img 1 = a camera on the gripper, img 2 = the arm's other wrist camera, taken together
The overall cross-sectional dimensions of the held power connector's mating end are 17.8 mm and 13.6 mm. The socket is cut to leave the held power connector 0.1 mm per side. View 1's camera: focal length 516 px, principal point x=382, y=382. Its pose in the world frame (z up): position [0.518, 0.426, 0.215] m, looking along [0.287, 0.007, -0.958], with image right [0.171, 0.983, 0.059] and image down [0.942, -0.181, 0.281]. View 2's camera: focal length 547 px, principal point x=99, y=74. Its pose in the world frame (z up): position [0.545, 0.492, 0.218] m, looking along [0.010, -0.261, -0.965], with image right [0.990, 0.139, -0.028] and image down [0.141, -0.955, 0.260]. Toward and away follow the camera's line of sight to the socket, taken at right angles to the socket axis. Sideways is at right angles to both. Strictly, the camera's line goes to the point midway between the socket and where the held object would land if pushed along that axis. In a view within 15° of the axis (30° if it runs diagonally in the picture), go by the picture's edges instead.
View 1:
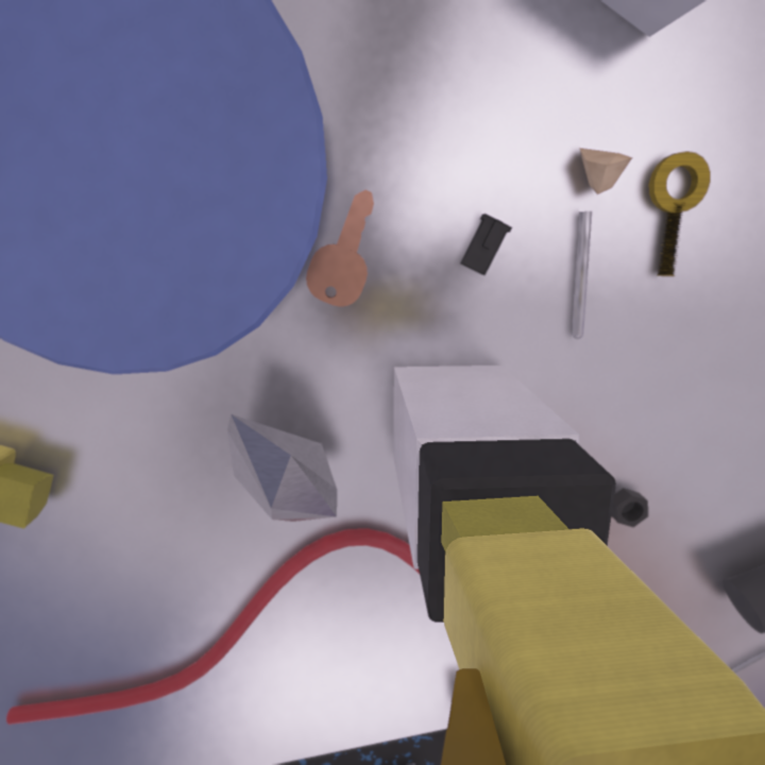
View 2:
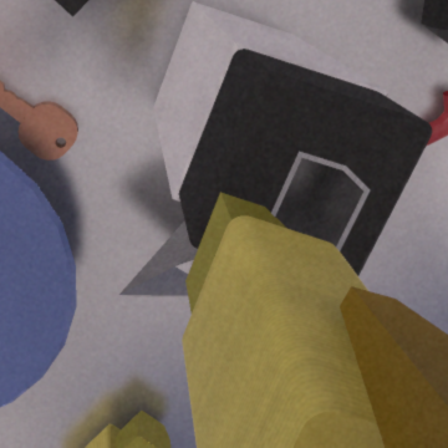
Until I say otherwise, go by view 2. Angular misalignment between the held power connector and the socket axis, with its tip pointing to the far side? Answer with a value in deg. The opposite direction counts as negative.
5
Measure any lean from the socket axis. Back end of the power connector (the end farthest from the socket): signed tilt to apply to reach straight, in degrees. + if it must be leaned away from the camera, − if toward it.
5°
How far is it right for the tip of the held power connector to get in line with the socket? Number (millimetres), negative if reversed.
15.8
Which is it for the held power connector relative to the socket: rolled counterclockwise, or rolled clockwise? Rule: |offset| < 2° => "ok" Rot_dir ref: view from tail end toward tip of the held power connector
ok
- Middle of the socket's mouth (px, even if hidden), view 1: x=506, y=567
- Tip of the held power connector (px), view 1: x=488, y=531
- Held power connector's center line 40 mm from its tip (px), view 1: x=605, y=717
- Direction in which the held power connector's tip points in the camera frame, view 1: [-0.12, -0.23, 0.97]
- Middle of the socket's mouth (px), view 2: x=316, y=209
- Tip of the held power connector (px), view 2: x=238, y=248
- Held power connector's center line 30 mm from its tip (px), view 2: x=286, y=370
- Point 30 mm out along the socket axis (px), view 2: x=393, y=316
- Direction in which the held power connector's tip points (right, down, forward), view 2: [0.06, -0.19, 0.98]
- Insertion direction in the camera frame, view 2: [0.03, -0.26, 0.97]
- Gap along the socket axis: 10.3 mm
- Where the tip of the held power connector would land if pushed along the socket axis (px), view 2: x=227, y=218
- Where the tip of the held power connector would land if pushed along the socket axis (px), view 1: x=475, y=503
